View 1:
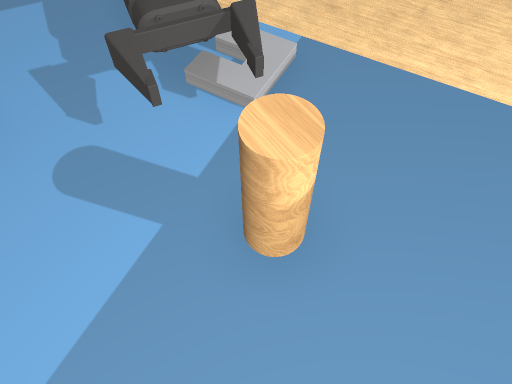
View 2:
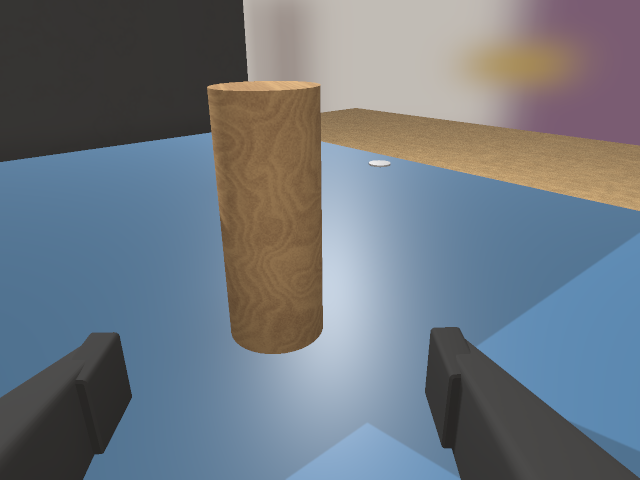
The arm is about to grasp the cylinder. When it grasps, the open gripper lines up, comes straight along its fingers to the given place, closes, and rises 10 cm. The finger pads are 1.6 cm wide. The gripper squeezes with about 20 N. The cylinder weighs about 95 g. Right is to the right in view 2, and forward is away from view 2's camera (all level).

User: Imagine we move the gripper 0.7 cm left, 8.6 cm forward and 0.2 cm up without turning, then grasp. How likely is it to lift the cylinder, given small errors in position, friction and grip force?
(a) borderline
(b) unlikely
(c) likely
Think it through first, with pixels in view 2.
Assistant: Open fingertips: (188, 225) and (366, 222)
Their height above the table: 5.7 cm
Way in: clear.
The fingers overlap it by 0.8 cm from their tips.
They only catch its edge, so the first finger pushes it aside.
Answer: b
